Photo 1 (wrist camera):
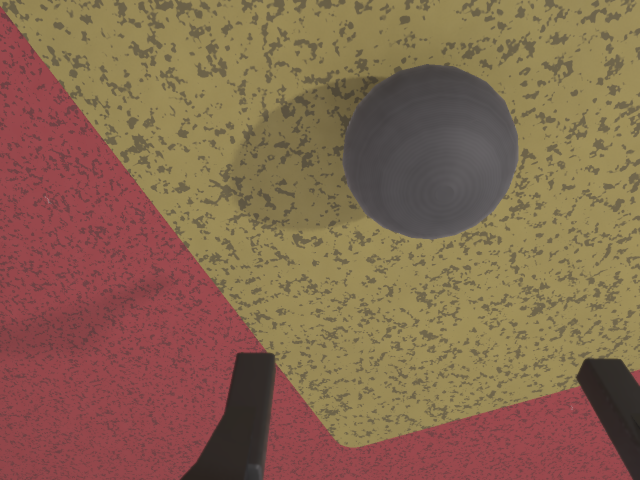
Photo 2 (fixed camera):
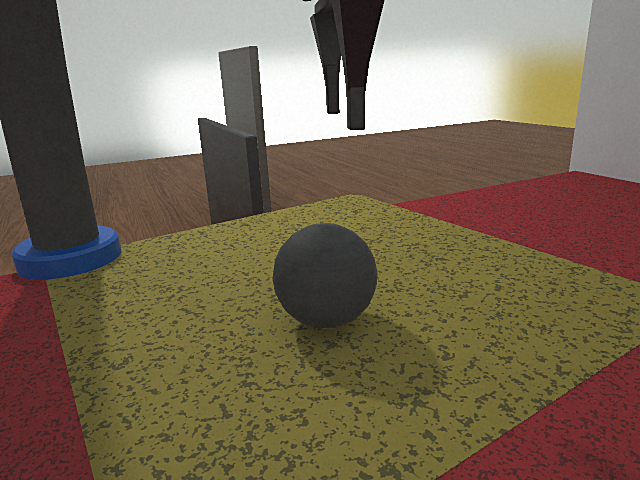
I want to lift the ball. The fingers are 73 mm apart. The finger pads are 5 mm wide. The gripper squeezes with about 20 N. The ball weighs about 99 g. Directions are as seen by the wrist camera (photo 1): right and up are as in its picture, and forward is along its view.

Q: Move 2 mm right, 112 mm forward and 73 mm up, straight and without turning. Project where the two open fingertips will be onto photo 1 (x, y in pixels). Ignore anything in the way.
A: [301, 150] and [454, 152]

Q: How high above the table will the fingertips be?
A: 1 mm

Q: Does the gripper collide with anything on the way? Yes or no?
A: Yes

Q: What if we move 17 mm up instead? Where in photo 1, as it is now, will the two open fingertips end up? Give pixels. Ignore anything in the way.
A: [275, 293] and [578, 298]

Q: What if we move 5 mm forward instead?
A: [278, 357] and [569, 362]

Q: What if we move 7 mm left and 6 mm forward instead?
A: [252, 356] and [539, 361]

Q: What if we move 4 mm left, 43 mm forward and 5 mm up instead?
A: [275, 313] and [495, 316]
